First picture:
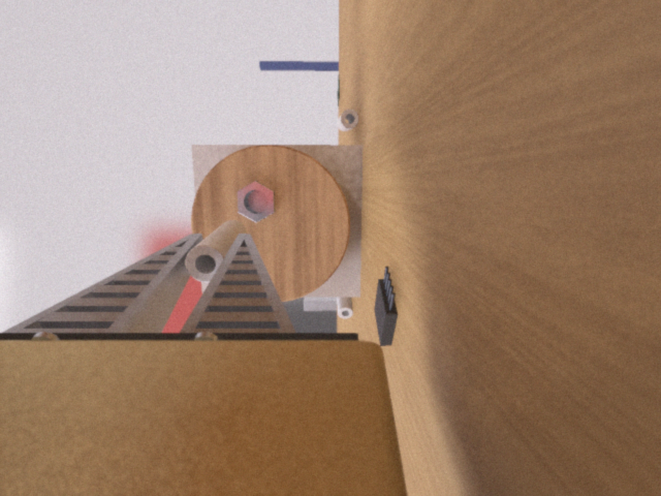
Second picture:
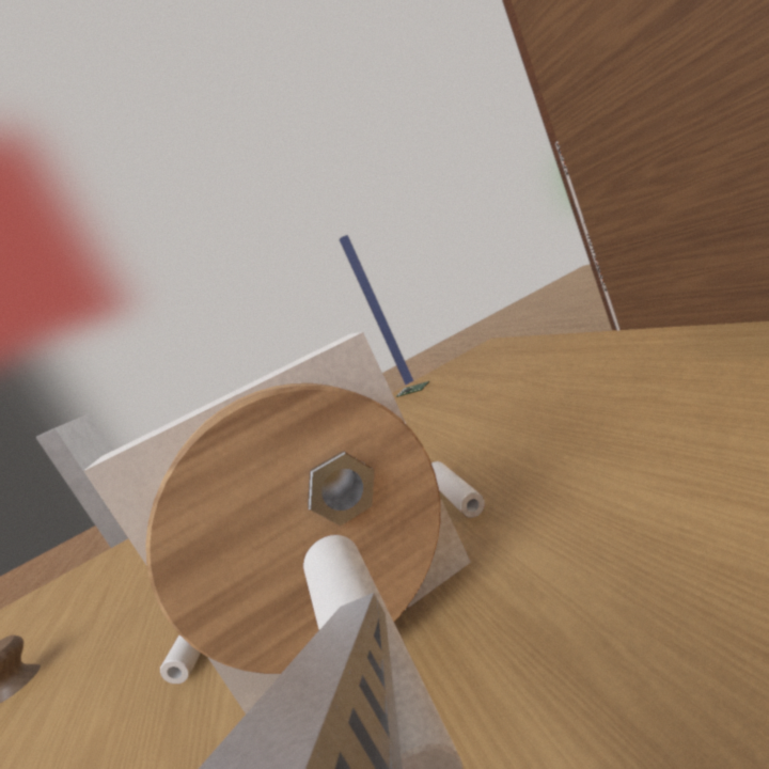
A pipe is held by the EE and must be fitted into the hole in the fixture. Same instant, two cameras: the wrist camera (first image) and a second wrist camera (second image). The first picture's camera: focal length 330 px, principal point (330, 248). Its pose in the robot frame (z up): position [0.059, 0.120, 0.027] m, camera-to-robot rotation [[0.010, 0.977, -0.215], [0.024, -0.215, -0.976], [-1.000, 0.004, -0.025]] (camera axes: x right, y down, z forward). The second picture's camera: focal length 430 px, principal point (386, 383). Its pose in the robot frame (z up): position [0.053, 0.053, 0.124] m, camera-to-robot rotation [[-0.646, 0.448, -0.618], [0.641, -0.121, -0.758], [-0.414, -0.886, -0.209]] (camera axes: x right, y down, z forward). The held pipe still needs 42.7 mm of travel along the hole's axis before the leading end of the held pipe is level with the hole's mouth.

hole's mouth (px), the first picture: (255, 201)
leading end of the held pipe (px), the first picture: (233, 233)
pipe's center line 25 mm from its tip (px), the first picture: (222, 245)
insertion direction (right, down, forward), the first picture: [-0.03, -0.18, 0.98]
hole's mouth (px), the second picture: (342, 489)
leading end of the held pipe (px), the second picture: (331, 561)
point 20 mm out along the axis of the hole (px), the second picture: (359, 509)
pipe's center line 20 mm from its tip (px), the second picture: (352, 617)
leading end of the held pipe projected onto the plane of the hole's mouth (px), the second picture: (303, 503)
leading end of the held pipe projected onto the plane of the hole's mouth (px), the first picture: (251, 223)
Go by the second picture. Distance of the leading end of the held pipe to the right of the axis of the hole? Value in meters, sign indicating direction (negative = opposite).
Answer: -0.013
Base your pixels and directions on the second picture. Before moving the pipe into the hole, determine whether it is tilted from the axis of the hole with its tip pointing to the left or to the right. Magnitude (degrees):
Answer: 1° right
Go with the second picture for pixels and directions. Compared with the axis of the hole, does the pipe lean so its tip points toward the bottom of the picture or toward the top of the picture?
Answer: up
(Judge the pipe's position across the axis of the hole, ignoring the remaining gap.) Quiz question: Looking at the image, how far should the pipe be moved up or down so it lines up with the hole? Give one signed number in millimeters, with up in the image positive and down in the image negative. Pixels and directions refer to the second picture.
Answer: +3 mm
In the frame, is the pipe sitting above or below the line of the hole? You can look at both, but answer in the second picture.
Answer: Below
